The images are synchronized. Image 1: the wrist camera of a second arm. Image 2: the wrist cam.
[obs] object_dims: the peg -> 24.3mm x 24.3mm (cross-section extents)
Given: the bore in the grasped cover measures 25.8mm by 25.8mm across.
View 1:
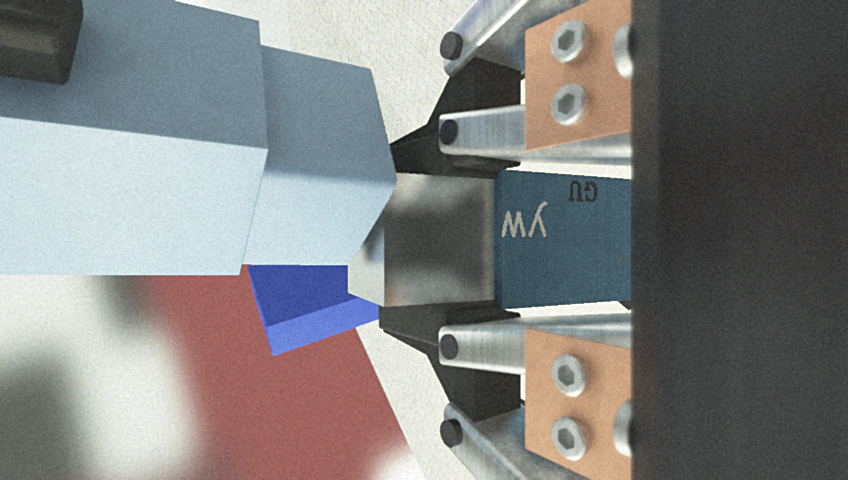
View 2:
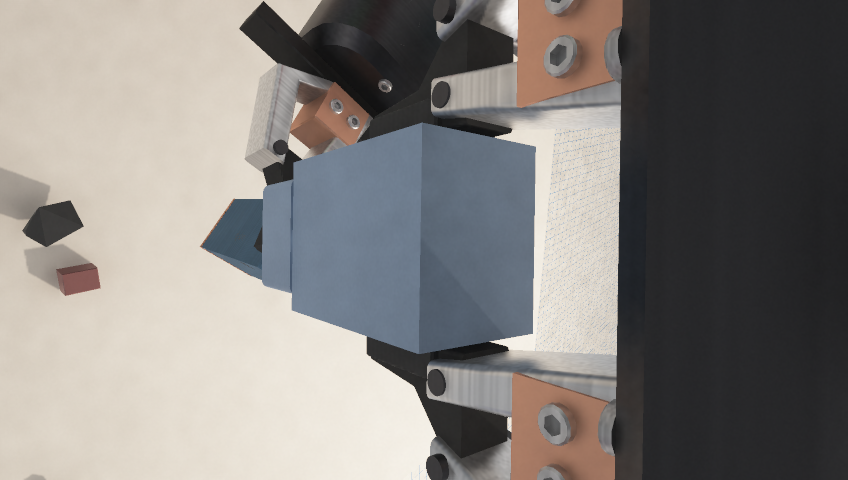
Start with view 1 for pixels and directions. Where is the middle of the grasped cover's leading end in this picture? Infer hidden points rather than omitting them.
(359, 170)
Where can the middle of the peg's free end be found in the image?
(364, 239)
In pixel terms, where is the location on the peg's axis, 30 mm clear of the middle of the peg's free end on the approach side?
(200, 239)
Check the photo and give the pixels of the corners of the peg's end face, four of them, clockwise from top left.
(348, 186), (384, 172), (384, 306), (348, 292)
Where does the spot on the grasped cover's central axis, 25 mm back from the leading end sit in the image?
(225, 156)
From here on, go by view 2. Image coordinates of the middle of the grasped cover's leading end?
(310, 236)
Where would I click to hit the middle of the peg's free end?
(342, 260)
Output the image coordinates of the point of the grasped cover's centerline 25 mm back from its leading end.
(350, 237)
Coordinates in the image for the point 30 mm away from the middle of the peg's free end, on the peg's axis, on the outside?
(394, 271)
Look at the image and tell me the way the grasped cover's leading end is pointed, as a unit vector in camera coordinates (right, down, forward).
[-0.61, -0.01, 0.79]
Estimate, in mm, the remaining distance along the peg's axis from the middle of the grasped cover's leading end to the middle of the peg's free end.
1 mm
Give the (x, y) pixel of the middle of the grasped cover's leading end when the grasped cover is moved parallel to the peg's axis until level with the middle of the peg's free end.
(309, 236)
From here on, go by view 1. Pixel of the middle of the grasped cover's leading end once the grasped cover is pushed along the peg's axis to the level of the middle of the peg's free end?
(364, 171)
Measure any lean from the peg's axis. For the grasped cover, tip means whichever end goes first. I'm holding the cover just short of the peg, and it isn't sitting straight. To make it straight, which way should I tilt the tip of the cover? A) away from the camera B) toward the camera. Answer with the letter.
B
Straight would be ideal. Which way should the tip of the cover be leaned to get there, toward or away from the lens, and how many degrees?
Toward the lens, 3°
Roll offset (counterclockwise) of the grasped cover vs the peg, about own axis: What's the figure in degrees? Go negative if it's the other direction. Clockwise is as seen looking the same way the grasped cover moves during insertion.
+32
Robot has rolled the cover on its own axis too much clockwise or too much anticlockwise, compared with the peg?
anticlockwise
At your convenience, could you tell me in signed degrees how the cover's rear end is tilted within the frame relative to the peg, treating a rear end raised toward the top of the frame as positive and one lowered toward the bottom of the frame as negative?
+2°
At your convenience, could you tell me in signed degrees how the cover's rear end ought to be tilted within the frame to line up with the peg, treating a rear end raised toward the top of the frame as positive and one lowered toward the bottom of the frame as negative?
-2°
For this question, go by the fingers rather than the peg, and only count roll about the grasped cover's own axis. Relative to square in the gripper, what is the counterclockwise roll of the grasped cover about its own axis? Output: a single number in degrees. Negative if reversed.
0
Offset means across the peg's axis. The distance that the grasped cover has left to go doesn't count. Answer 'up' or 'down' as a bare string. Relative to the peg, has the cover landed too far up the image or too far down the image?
up
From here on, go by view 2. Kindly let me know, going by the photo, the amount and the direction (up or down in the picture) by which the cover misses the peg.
Up, 5 mm
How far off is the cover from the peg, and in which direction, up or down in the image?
5 mm up
